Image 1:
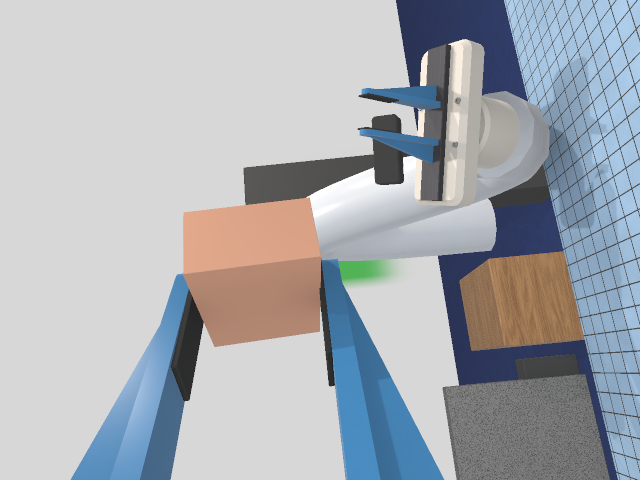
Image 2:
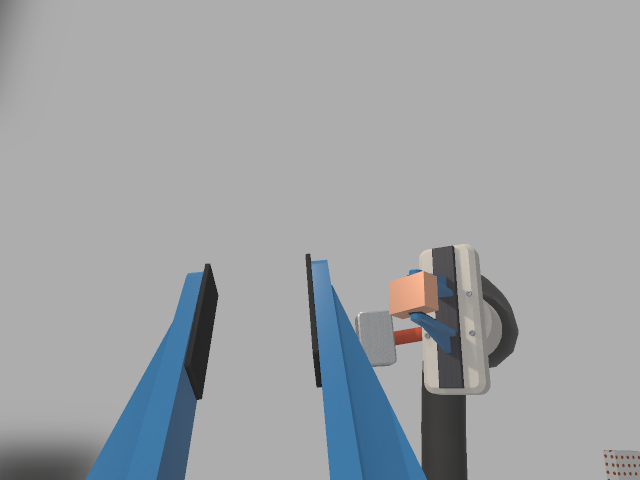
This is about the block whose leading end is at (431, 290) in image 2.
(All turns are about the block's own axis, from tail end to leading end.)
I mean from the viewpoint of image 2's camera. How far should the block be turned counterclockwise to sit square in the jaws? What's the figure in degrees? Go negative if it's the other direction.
4
